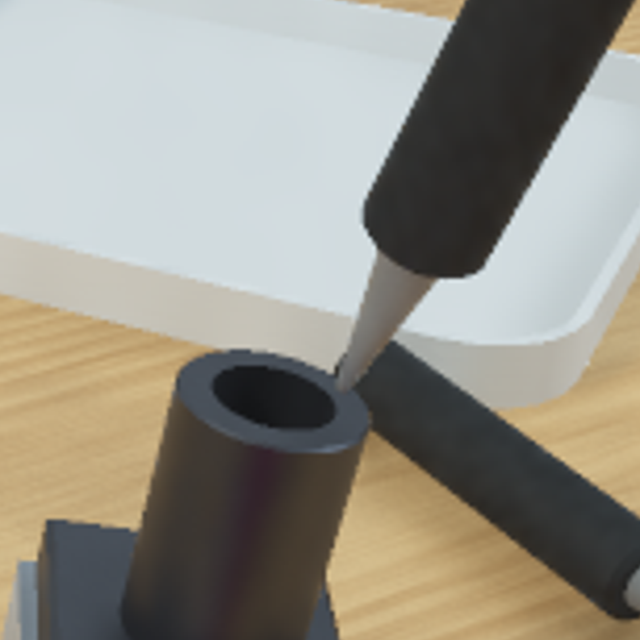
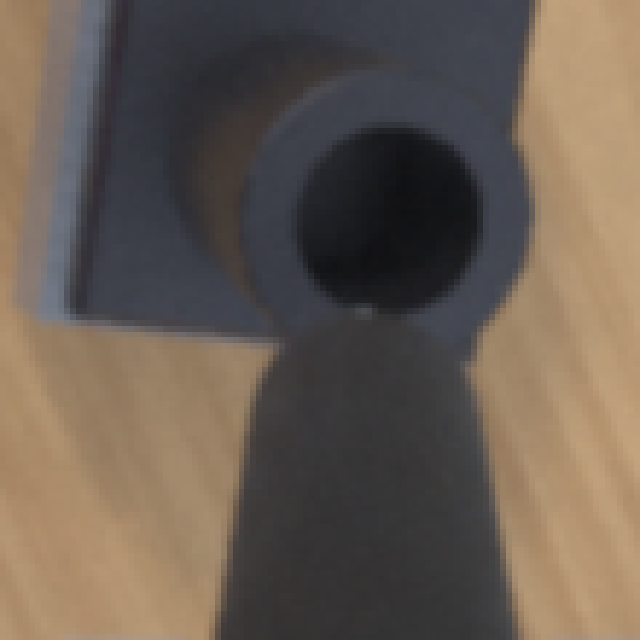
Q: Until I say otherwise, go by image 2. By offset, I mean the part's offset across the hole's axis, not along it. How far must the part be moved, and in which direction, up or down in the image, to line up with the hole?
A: 6.4 mm up

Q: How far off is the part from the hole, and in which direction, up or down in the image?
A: 6.4 mm down

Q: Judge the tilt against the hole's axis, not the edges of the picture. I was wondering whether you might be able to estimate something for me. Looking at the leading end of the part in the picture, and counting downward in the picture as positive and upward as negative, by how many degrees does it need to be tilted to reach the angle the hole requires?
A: +4°

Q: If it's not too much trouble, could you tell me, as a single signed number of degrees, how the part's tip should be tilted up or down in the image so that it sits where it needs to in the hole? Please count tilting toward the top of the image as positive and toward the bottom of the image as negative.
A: -4°

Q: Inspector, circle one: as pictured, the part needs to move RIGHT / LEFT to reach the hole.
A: Right

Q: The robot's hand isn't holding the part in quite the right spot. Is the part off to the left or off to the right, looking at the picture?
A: It's off to the left.

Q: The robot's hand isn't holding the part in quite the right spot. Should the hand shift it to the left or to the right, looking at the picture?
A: It should shift it to the right.

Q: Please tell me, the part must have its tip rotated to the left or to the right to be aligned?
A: To the left.

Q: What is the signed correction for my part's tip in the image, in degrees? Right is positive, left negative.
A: -14°

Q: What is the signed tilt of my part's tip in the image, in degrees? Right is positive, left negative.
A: 14°
